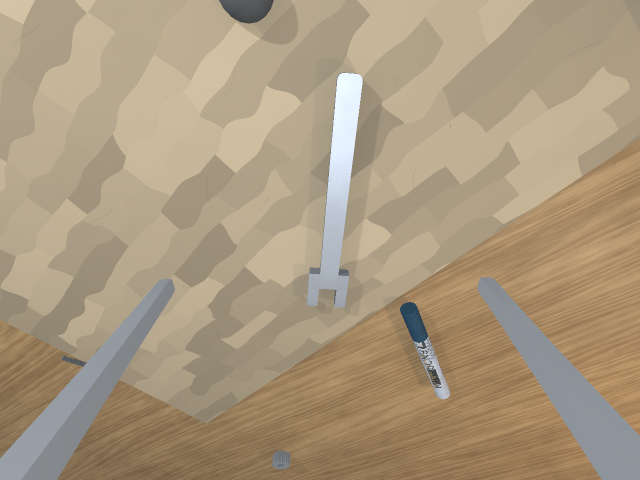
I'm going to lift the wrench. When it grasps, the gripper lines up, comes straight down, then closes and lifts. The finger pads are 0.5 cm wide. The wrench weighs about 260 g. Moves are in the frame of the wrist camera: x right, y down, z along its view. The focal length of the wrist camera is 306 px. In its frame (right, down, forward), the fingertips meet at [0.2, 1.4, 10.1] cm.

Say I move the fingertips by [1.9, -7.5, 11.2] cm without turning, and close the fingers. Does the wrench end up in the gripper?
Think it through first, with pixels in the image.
Open fingertips: [276, 153] and [421, 151]
Their height above the table: 1.2 cm
Way in: clear.
Between the pads: nothing. They close 0.2 cm short of it.
Answer: No.

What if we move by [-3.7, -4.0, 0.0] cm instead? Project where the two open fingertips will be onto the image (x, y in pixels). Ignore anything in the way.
[63, 165] and [367, 162]

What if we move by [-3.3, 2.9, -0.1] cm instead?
[72, 372] and [380, 372]

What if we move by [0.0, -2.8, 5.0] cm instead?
[221, 214] and [426, 212]
